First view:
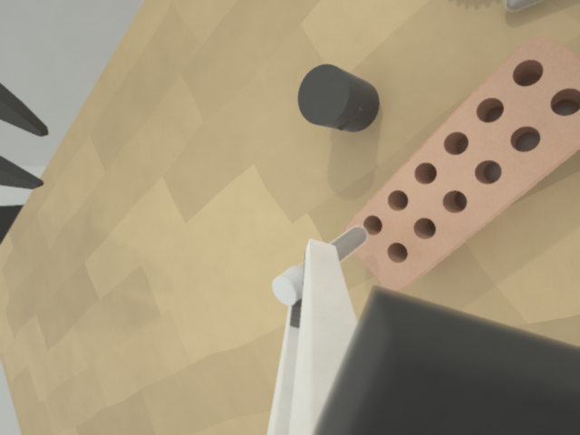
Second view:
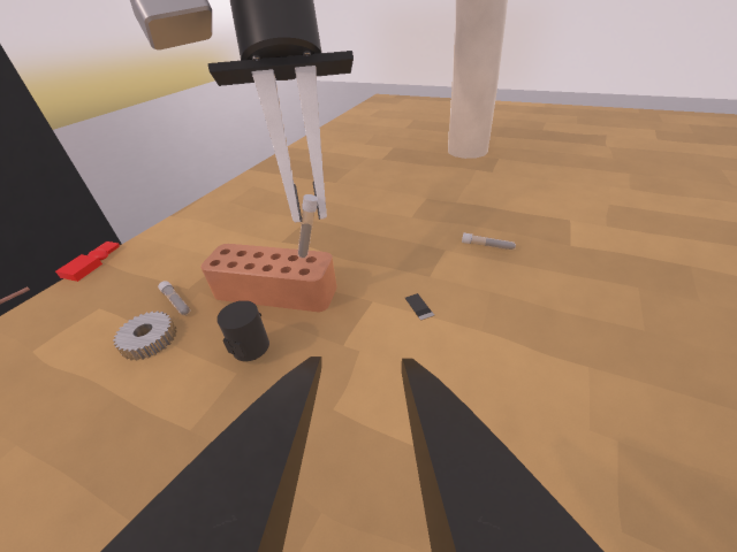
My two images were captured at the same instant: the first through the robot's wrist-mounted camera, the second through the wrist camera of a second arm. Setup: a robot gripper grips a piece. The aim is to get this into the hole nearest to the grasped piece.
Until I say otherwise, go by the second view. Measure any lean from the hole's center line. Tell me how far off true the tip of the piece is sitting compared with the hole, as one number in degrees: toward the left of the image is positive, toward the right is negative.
16°
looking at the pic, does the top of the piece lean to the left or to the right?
right
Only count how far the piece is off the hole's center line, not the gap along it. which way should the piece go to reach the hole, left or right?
left
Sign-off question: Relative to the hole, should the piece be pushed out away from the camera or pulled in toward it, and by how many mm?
In toward the camera, 1 mm
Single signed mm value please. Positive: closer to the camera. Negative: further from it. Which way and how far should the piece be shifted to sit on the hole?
1
